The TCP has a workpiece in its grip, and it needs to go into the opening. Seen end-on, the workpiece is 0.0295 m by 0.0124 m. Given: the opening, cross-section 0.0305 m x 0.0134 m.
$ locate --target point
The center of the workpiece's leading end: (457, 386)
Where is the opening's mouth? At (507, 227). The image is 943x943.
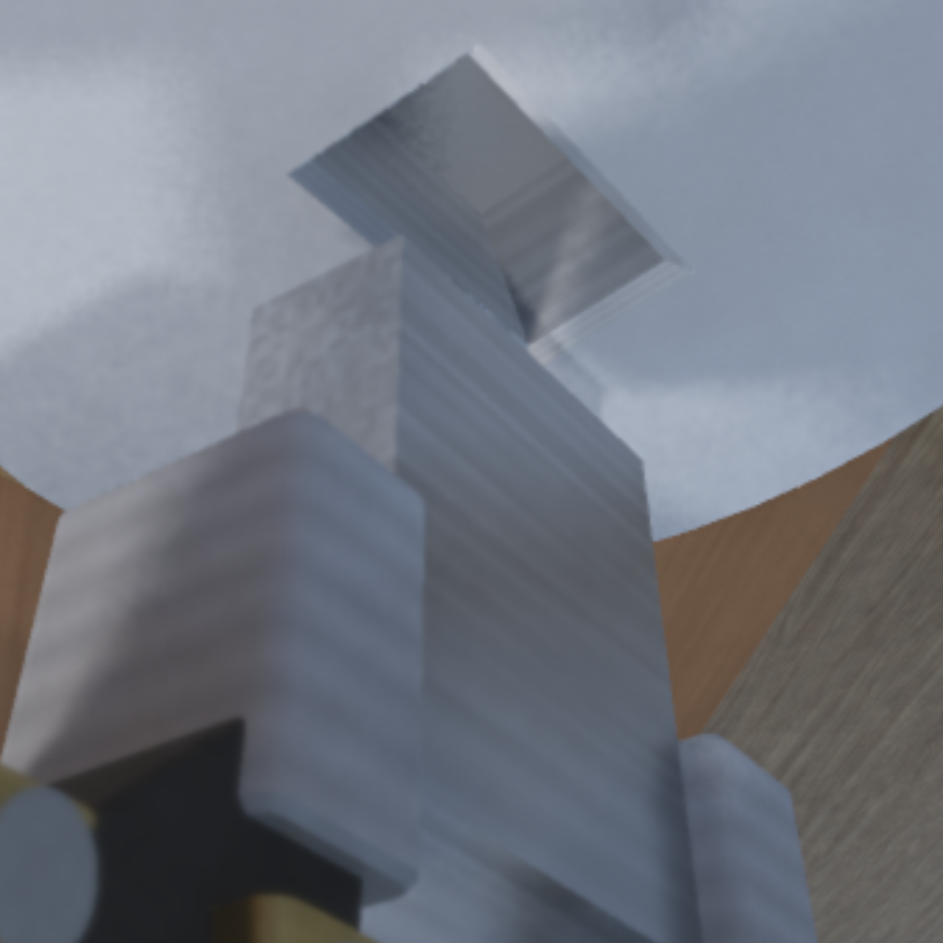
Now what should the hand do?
Tilt the workpiece's back end 14° to the right and 4° away from the viewer, pivoting on its leading end. Roll it 2° clockwise, as seen from its back end. Move the workpiece 7.2 mm to the right and 2.7 mm toward the viewer. Then guide it straight in.
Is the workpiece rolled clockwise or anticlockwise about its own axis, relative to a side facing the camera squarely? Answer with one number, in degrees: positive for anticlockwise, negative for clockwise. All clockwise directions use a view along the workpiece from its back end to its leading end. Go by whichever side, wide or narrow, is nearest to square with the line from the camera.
+35
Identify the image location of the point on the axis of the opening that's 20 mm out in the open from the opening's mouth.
(595, 456)
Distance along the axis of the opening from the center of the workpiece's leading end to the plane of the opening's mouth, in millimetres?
9.8 mm
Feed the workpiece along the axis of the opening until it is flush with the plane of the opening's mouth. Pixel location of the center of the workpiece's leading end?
(424, 281)
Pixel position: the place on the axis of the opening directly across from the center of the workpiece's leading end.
(546, 330)
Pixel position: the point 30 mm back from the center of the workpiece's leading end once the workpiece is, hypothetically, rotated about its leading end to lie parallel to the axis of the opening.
(599, 843)
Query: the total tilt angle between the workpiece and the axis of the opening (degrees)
14°
